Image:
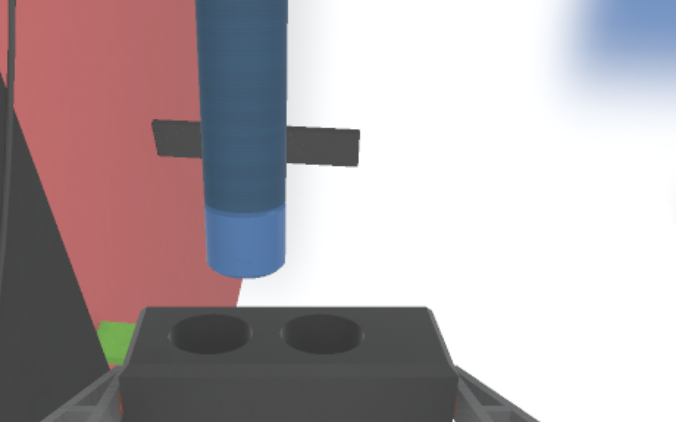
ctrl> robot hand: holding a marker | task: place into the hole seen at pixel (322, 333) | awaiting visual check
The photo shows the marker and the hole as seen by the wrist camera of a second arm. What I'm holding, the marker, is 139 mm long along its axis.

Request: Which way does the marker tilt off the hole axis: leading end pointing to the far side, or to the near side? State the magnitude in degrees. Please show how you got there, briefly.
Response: If it were straight, the marker would be seen about 67° from end-on
It's seen about 67° from end-on
Its tail end leans 67 - 67 = 0°
Answer: 0°
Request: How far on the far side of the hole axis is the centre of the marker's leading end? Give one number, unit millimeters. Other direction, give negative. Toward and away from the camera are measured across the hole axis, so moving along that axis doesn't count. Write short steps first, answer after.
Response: Leading end at (246, 264), hole at (322, 333)
Gap along the axis ≈ 20.9 mm
Pushed straight in, it lands at (247, 352)
Its miss has a component of 20.1 px to the near side
Scale that way ≈ 2.19 px/mm
Offset = 20.1 / 2.19 = 9.2 mm
Answer: -9.2
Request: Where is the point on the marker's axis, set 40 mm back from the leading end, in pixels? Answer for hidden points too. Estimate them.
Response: (242, 58)
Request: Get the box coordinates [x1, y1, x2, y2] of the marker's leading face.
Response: [211, 251, 280, 278]
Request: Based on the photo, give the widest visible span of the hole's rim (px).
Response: 84 px
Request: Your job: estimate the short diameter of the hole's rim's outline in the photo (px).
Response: 40 px
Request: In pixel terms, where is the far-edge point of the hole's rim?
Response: (320, 314)
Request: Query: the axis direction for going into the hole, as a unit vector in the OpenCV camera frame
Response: [0.00, 0.87, 0.49]
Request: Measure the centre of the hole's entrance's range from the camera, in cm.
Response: 17.4 cm
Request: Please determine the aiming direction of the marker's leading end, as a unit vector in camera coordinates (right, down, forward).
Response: [0.00, 0.87, 0.49]
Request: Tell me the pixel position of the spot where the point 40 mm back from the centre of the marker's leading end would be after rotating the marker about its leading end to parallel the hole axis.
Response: (242, 58)
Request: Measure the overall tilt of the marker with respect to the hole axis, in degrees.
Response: 0°
